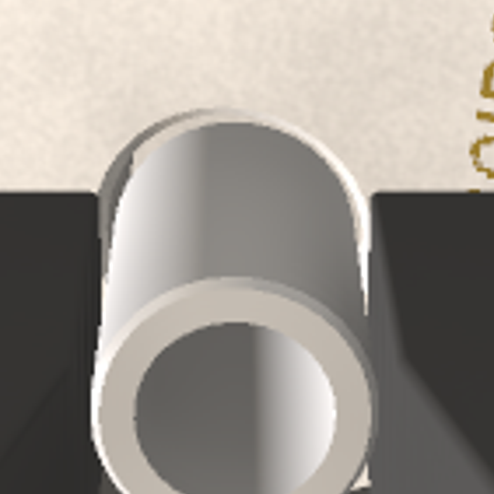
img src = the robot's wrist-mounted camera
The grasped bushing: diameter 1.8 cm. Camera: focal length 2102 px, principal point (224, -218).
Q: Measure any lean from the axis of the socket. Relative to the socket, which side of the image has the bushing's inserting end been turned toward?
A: Left

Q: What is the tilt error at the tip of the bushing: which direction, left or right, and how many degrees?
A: Left, 8°

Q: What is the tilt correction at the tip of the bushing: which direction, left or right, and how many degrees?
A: Right, 8°

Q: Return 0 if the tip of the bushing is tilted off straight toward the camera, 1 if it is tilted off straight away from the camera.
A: 1

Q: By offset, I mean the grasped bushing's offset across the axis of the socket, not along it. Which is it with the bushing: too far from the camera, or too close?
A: Too close to the camera, 2.2 mm.

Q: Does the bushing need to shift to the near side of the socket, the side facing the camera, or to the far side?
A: far

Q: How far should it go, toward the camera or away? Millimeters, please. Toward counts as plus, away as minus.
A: -2.2 mm
